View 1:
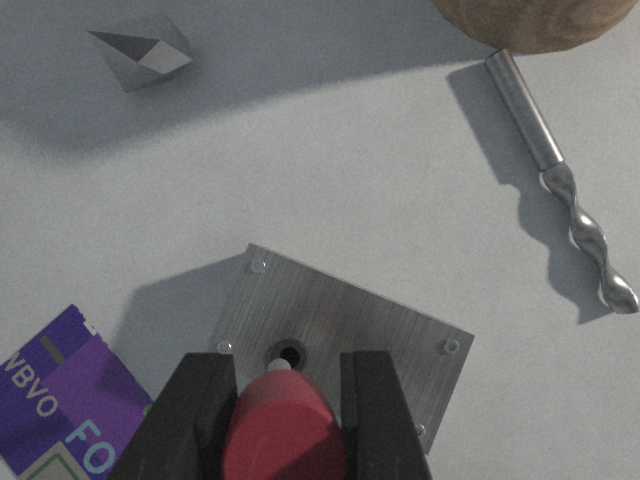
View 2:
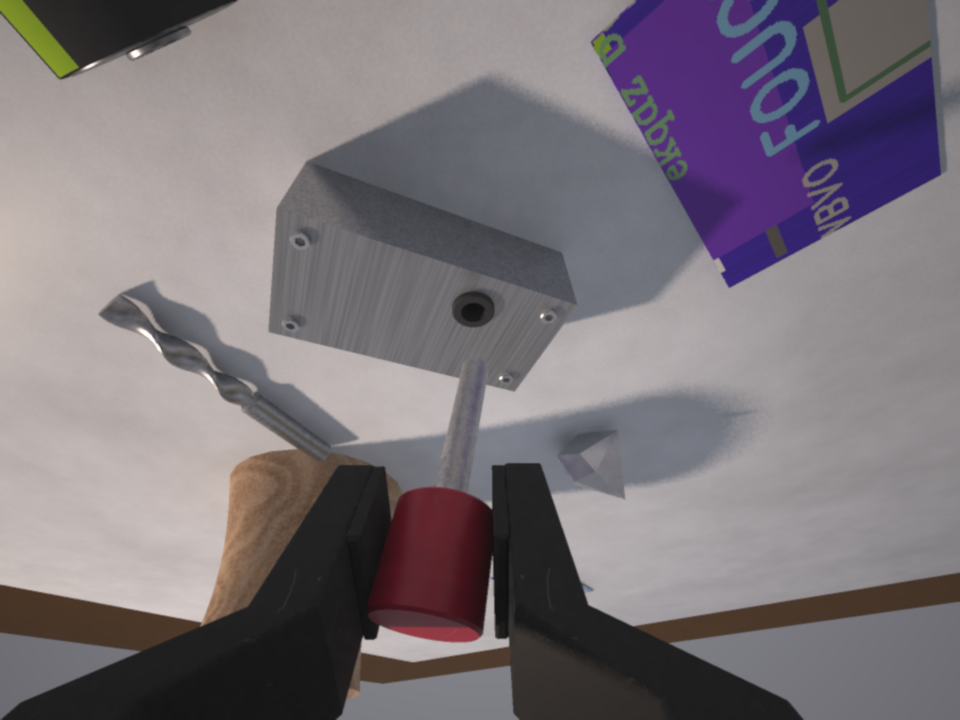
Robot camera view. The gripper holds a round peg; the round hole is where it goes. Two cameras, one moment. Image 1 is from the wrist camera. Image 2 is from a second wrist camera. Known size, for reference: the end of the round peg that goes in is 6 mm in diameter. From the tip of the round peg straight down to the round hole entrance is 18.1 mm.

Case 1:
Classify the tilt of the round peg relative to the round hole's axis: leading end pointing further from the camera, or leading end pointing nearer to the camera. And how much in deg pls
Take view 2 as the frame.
0°
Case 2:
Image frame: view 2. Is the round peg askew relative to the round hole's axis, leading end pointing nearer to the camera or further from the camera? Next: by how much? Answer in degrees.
0°
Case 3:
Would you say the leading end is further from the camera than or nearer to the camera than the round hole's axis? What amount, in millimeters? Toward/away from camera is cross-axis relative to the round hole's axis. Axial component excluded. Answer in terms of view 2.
Further, 1 mm
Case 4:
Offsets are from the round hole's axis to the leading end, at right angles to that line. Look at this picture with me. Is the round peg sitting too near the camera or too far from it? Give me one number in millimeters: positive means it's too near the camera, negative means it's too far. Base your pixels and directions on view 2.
-1 mm
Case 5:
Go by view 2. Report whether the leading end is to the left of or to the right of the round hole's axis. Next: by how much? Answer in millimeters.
0 mm
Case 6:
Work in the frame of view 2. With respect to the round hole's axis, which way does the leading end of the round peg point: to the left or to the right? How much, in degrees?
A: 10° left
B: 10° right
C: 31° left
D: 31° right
B
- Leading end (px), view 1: (279, 370)
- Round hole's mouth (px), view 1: (289, 358)
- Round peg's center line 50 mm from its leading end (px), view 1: (285, 461)
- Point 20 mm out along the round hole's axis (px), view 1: (278, 375)
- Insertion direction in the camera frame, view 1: [0.04, 0.05, 1.00]
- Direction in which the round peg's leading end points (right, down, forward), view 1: [-0.13, 0.05, 0.99]
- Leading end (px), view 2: (475, 367)
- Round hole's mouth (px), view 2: (473, 312)
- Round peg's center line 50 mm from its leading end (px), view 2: (424, 620)
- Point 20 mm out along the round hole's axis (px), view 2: (474, 371)
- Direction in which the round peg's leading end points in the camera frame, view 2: [0.14, -0.71, 0.69]
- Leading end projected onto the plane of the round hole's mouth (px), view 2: (474, 314)
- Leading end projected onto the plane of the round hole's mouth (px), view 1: (288, 355)
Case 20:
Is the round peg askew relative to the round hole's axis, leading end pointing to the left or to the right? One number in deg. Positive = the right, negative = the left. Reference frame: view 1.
-10
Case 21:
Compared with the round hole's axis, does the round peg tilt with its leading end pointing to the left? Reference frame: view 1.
Yes
